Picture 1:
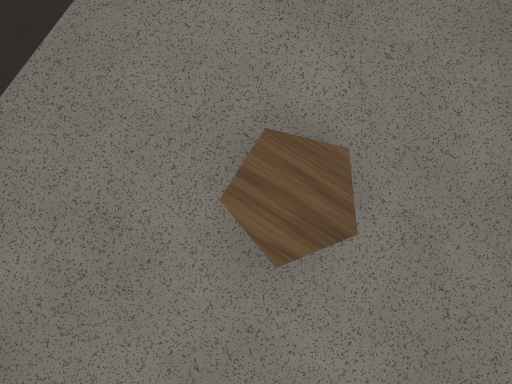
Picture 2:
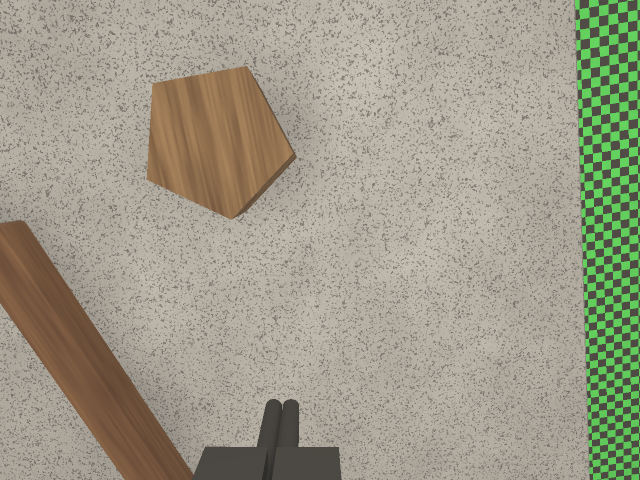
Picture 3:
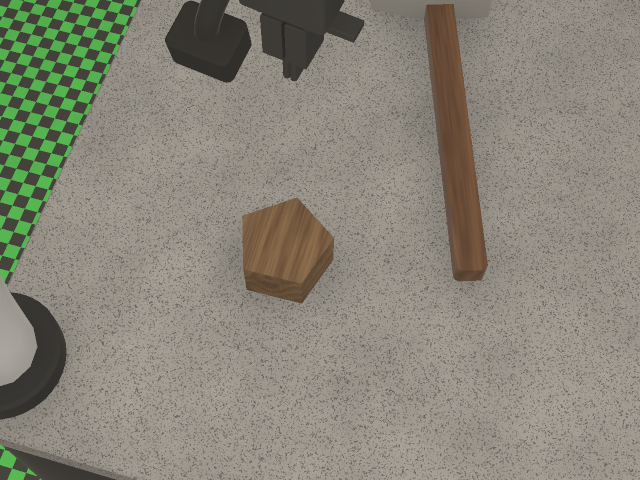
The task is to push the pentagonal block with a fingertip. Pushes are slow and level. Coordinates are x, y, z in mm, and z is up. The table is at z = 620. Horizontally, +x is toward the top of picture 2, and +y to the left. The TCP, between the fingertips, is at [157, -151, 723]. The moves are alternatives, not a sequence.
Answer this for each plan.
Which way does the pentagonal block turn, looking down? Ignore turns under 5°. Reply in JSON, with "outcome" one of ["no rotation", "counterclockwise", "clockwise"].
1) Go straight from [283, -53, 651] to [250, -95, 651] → {"outcome": "counterclockwise"}
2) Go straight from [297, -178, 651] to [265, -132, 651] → {"outcome": "no rotation"}
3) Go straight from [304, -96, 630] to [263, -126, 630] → {"outcome": "clockwise"}
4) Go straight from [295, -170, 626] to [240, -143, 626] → {"outcome": "clockwise"}
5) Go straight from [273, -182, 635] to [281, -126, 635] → {"outcome": "counterclockwise"}
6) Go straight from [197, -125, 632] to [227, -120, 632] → {"outcome": "no rotation"}
